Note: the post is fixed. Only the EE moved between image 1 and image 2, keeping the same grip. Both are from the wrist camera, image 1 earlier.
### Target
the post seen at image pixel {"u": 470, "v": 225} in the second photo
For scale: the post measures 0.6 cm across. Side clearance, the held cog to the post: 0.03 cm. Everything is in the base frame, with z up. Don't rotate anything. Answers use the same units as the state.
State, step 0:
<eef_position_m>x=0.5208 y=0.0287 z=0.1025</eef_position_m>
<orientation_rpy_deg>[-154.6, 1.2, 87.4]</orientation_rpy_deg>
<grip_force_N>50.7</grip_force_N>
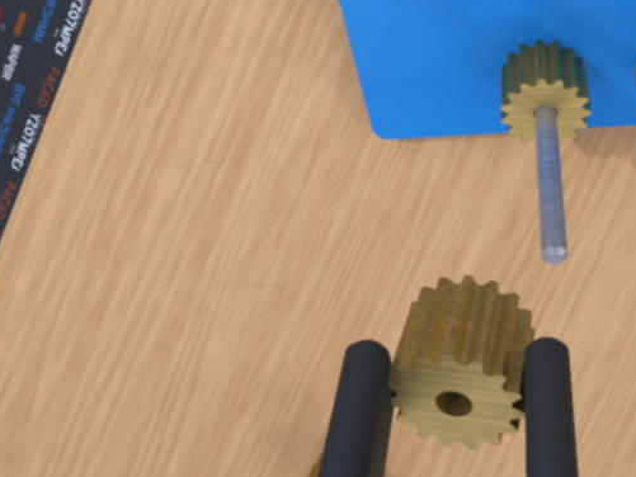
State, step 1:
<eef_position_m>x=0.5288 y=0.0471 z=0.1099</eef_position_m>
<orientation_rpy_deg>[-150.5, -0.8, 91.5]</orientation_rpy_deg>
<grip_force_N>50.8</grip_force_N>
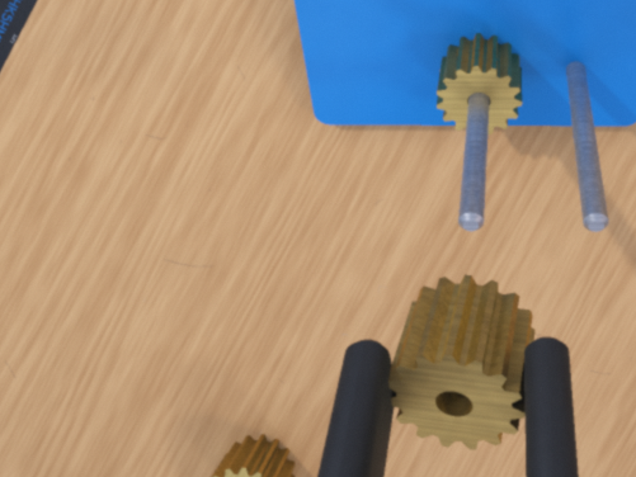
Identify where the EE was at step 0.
x=0.5208 y=0.0287 z=0.1025
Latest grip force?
50.8 N
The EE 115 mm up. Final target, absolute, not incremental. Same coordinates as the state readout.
x=0.5288 y=0.0471 z=0.2249
